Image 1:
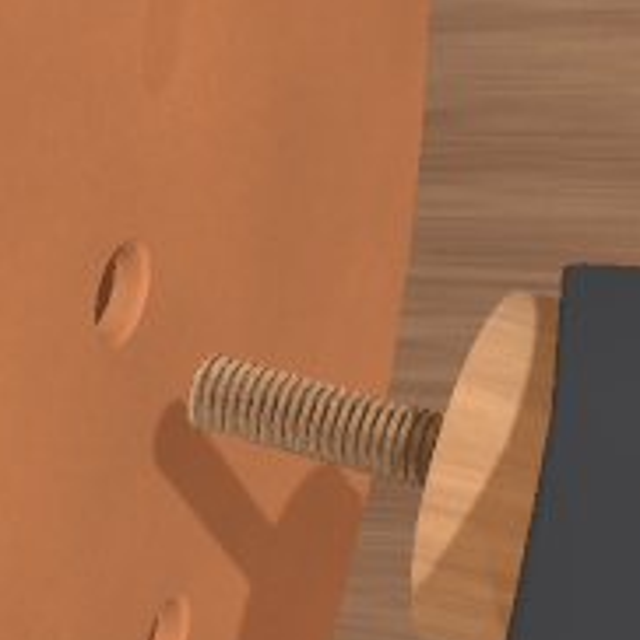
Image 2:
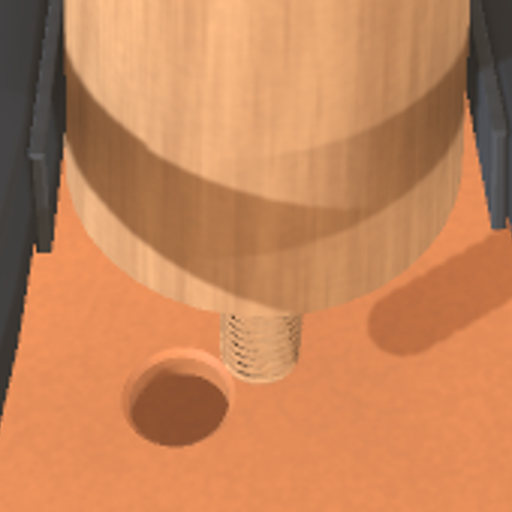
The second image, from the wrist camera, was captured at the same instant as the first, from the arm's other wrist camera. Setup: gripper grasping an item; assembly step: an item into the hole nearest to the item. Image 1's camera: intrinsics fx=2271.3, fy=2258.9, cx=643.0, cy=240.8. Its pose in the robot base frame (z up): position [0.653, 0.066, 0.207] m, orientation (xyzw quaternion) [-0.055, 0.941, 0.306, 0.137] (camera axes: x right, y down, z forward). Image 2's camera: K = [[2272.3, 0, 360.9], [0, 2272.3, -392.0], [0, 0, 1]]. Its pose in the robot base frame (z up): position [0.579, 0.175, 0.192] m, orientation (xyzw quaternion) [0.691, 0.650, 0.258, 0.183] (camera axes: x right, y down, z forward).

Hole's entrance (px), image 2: (178, 396)
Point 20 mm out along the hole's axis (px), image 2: (165, 224)
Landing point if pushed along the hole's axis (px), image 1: (120, 370)
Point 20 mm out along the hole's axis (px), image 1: (371, 350)
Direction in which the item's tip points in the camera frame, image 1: [-0.95, -0.24, 0.19]
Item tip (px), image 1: (203, 389)
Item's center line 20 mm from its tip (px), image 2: (264, 170)
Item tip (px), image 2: (260, 351)
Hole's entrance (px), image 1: (123, 293)
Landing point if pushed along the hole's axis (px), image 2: (262, 407)
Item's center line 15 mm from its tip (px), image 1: (389, 439)

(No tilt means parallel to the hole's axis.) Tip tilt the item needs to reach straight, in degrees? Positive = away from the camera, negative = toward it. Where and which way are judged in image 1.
+2°

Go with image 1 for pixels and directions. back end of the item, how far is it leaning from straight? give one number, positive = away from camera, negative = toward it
+2°

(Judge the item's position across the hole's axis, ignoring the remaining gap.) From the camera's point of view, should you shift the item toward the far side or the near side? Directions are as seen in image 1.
The near side

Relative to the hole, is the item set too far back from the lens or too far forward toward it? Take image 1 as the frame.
Too far back from the lens, 2.9 mm.
